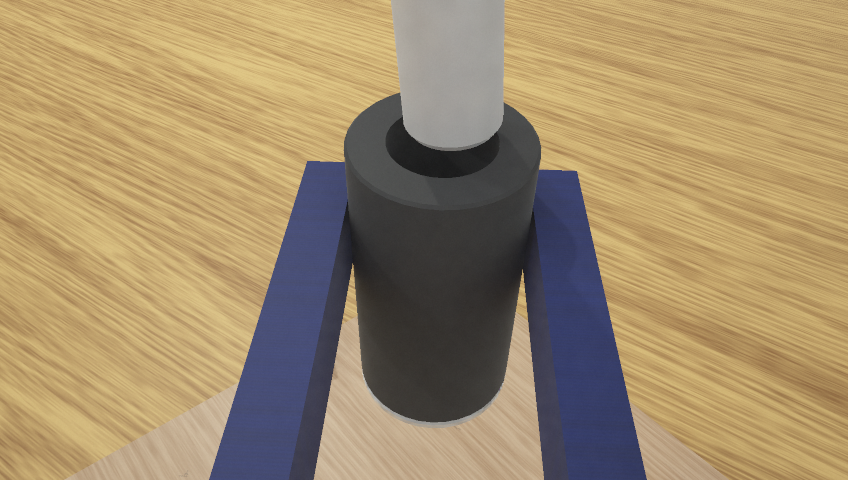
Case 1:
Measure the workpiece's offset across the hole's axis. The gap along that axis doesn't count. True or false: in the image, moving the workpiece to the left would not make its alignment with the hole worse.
True

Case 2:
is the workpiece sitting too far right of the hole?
yes

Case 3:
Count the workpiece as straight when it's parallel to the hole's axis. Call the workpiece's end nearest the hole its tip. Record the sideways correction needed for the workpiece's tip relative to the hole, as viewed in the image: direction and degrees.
Left, 5°

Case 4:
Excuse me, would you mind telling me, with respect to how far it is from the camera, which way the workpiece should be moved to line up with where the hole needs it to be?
Nearer the camera

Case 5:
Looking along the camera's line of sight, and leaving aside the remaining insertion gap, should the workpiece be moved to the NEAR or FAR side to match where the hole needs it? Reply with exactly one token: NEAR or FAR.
NEAR

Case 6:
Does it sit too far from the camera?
Yes.
